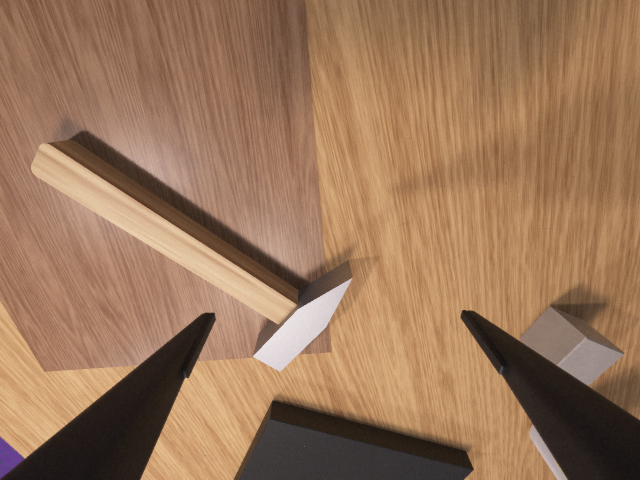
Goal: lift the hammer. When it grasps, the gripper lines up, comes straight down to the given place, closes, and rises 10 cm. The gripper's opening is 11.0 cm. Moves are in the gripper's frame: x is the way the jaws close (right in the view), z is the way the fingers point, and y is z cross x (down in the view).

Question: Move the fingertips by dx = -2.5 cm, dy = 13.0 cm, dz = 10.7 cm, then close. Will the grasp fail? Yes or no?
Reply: Yes

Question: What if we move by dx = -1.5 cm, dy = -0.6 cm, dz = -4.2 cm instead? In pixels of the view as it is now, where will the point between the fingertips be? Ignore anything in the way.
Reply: [299, 385]

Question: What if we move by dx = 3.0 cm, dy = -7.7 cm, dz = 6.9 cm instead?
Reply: [386, 123]

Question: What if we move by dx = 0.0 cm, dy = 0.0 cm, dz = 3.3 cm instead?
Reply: [334, 276]

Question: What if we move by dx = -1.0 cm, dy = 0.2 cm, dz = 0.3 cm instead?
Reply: [316, 314]
